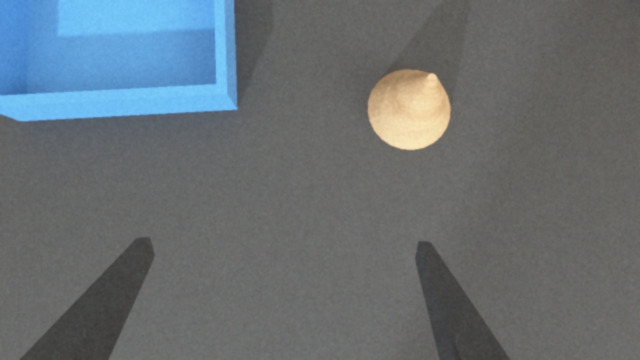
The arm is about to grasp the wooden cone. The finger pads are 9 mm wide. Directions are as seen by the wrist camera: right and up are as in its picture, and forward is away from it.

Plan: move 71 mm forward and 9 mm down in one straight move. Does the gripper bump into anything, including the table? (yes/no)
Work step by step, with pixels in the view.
Path of the gripper's tip: (284, 247) to (296, 242)
Height above the table: 91 mm to 20 mm
Nothing is in the way.
Answer: no

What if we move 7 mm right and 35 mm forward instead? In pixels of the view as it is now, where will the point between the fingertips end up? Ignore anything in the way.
(310, 232)

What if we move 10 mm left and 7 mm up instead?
(253, 223)
